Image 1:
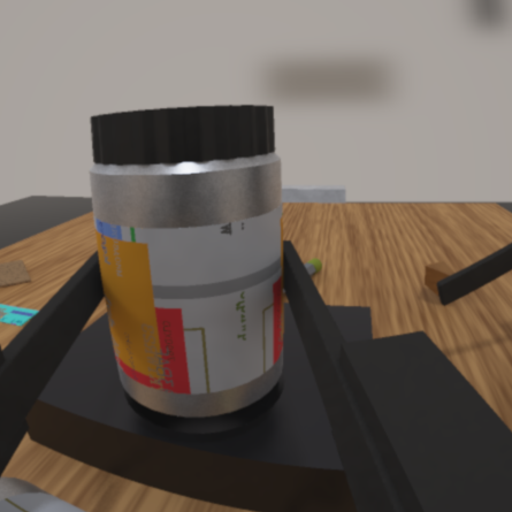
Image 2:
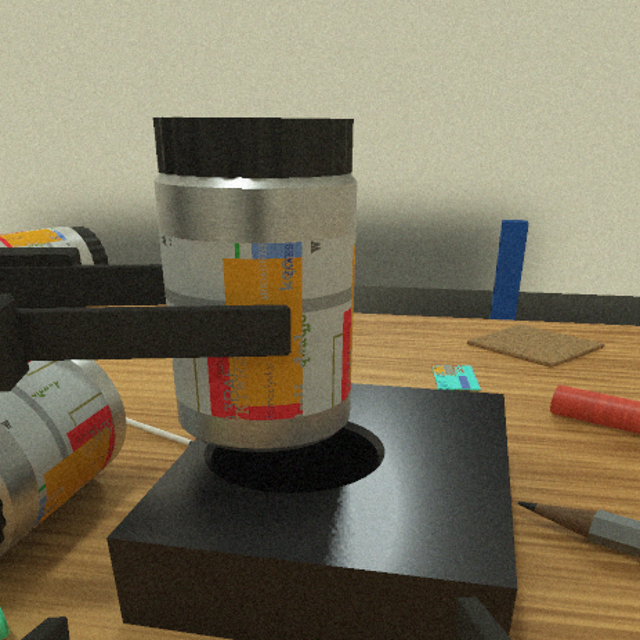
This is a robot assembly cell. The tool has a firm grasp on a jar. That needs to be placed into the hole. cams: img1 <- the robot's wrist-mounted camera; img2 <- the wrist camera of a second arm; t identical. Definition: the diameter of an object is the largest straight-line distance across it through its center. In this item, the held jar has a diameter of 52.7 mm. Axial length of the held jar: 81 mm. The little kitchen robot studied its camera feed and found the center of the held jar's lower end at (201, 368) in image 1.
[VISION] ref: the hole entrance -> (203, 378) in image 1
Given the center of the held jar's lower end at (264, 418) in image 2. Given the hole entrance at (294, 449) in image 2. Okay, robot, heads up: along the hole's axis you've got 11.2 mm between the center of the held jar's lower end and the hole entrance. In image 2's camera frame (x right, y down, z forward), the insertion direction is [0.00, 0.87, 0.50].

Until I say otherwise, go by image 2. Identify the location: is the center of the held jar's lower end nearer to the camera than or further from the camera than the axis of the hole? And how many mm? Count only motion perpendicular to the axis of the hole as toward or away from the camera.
nearer, 0.6 mm
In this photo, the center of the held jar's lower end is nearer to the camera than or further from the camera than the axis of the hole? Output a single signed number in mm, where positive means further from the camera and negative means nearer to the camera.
-0.6
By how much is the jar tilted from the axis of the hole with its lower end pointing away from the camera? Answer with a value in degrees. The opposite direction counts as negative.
0
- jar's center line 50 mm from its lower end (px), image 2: (258, 248)
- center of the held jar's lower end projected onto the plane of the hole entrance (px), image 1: (203, 393)
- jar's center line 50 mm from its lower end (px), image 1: (188, 221)
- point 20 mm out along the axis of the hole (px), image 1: (199, 332)
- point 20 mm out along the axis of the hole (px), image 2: (293, 390)
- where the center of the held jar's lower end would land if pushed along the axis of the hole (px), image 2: (266, 450)
